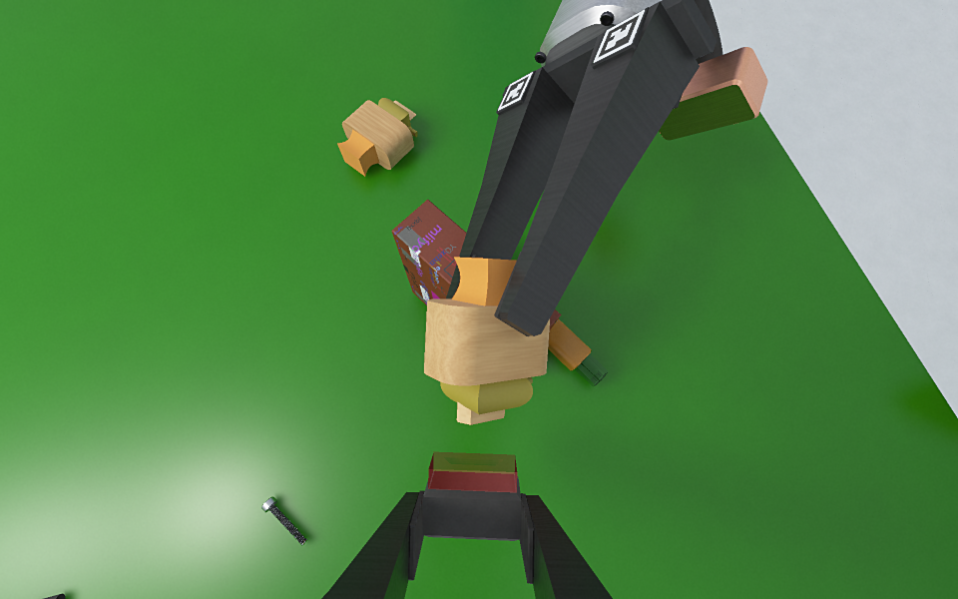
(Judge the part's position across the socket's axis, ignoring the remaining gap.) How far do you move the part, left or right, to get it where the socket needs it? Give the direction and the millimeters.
3.4 mm left
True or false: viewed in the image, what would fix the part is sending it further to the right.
False
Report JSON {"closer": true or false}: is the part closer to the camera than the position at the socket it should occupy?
{"closer": false}
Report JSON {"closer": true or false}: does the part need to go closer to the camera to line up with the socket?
{"closer": true}
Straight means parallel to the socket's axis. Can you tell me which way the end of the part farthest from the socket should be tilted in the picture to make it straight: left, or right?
Left
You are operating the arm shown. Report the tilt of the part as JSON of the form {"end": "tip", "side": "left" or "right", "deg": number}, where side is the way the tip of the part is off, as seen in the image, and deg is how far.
{"end": "tip", "side": "left", "deg": 2.2}
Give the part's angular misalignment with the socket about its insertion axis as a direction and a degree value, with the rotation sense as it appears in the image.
anticlockwise 37.7 deg
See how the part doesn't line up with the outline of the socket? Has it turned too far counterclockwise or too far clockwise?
counterclockwise
